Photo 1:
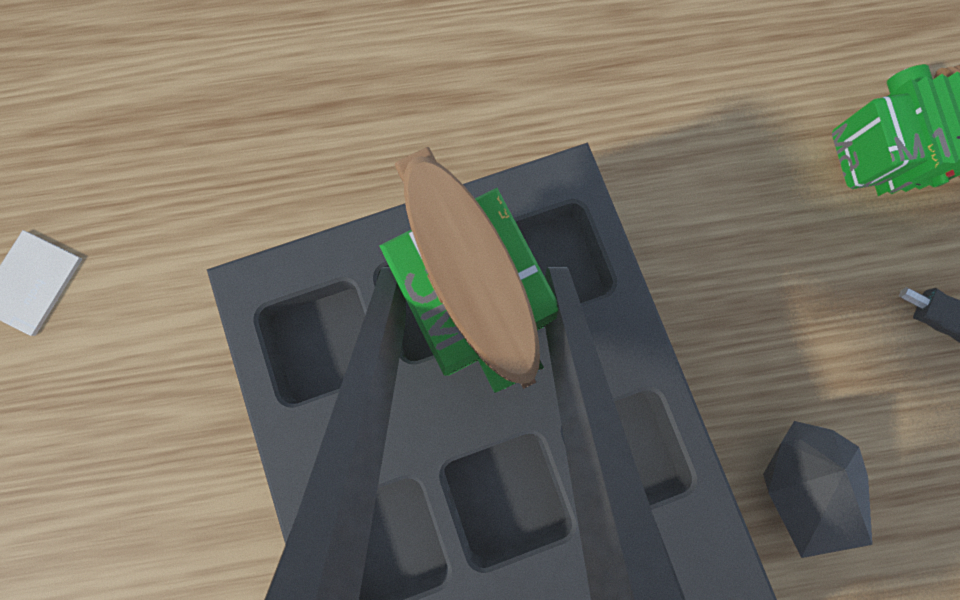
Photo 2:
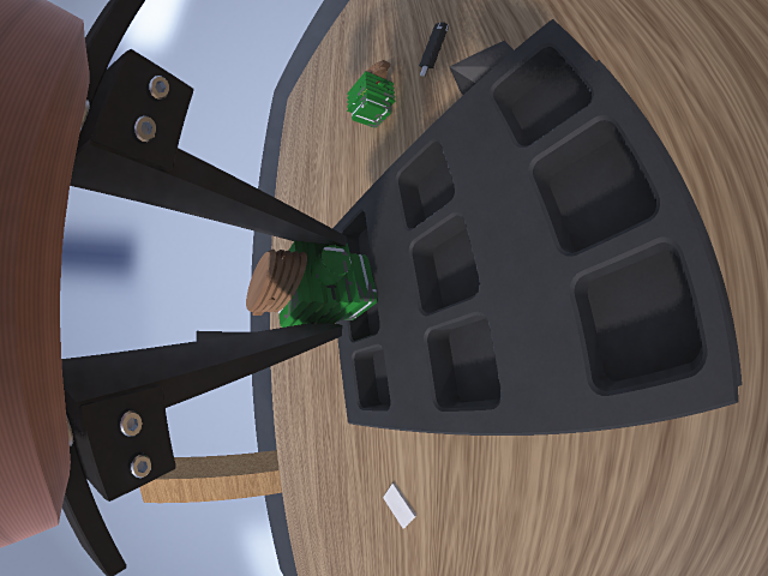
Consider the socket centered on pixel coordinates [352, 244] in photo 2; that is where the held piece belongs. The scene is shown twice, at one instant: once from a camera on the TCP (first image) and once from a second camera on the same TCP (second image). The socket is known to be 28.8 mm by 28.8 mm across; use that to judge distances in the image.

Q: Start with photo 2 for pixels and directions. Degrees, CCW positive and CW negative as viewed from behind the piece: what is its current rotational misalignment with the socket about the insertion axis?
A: 7.3°
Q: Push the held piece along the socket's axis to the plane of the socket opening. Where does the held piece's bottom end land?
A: [361, 288]
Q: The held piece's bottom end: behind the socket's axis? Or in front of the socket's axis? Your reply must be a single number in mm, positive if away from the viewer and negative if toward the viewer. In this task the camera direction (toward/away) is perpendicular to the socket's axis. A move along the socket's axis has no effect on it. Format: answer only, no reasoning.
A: -14.0
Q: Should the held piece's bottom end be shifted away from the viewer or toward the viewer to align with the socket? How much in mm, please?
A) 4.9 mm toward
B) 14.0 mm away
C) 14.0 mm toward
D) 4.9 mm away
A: B
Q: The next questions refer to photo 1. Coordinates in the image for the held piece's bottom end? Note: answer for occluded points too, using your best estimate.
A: [471, 300]
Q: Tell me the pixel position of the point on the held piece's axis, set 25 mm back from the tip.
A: [471, 286]
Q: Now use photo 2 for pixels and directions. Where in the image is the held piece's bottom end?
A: [360, 288]
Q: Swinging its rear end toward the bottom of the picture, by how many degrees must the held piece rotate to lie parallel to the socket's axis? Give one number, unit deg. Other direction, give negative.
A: -0.5
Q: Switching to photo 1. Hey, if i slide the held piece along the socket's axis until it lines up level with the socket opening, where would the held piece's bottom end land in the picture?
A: [471, 300]
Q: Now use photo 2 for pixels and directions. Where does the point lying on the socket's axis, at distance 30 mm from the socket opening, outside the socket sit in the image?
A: [299, 237]
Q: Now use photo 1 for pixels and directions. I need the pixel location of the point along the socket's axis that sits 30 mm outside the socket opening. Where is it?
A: [571, 228]
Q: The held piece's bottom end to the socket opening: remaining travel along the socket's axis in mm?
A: 1.0 mm
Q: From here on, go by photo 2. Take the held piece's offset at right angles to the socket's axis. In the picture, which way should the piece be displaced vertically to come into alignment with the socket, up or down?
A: Up
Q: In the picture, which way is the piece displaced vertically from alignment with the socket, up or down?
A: Down
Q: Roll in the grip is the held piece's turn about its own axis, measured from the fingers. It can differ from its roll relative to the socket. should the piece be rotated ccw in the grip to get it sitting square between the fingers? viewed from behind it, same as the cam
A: no
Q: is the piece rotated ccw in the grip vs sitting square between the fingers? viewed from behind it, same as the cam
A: yes
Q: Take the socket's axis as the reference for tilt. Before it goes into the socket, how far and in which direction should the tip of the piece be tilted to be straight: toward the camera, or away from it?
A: 2.9° toward the camera
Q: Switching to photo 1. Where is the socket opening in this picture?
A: [552, 259]
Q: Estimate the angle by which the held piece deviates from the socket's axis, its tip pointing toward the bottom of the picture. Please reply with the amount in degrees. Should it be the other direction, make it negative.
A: -2.9
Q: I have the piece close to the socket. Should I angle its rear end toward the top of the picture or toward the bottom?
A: Top
